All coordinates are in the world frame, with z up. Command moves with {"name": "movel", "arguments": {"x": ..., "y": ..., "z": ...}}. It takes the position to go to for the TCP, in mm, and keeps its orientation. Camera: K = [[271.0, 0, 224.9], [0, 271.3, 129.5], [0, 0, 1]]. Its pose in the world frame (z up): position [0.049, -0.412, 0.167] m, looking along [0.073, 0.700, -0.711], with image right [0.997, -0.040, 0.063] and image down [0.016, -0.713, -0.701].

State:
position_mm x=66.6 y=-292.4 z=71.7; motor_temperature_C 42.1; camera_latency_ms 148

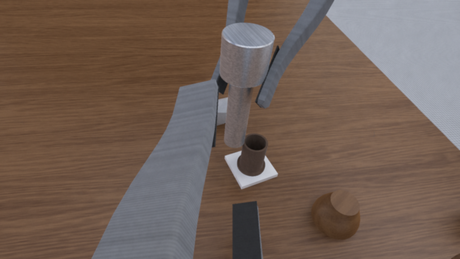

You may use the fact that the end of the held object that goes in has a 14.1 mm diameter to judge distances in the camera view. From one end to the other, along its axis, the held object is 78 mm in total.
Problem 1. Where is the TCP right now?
x=66.6 y=-292.4 z=71.7
